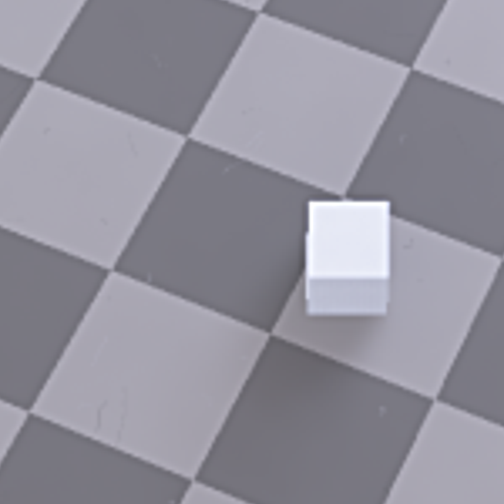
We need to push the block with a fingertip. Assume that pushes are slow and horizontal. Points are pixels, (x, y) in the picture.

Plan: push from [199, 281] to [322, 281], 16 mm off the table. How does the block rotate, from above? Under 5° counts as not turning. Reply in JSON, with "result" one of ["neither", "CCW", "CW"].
{"result": "CCW"}
